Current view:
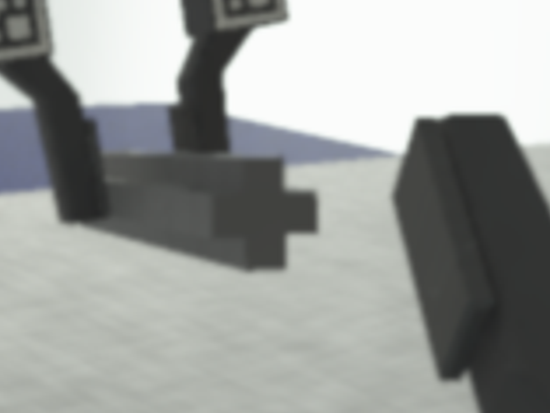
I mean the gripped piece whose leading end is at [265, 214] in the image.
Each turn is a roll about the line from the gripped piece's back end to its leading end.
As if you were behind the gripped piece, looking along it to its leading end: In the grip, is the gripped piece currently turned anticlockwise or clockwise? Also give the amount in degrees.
7 deg anticlockwise
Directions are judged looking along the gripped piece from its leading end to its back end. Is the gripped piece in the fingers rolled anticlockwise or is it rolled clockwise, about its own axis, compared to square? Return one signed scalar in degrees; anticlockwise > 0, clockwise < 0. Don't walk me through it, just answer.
-7
